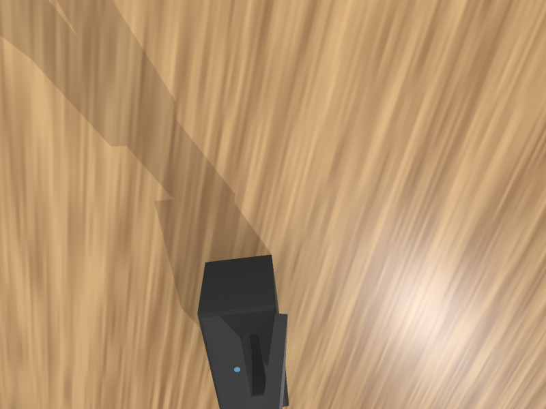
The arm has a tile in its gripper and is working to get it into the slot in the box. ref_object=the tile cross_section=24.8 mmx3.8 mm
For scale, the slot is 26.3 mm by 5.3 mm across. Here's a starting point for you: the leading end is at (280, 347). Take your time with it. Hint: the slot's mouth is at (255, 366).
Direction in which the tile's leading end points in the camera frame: [0.08, -0.34, 0.94]
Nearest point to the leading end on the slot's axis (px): (255, 370)

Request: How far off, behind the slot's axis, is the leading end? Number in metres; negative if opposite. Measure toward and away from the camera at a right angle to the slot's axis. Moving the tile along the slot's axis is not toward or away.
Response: -0.0093

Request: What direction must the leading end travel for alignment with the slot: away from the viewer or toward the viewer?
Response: Away
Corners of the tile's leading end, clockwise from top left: (275, 312), (287, 313), (284, 379), (273, 378)
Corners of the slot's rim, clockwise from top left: (241, 336), (258, 334), (267, 394), (252, 396)

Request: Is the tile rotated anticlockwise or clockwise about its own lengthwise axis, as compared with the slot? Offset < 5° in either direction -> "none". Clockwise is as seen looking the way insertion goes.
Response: Clockwise

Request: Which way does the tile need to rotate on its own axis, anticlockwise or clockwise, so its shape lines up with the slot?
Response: Anticlockwise

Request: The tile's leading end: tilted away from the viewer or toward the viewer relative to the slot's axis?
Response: Away

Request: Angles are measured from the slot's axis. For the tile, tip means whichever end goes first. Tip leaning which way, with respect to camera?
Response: Away from the camera.
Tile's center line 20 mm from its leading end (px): (275, 394)
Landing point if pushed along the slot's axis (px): (279, 343)

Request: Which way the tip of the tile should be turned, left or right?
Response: It should be turned to the left.
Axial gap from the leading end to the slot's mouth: 0.0017 m
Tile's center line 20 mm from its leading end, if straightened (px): (284, 401)
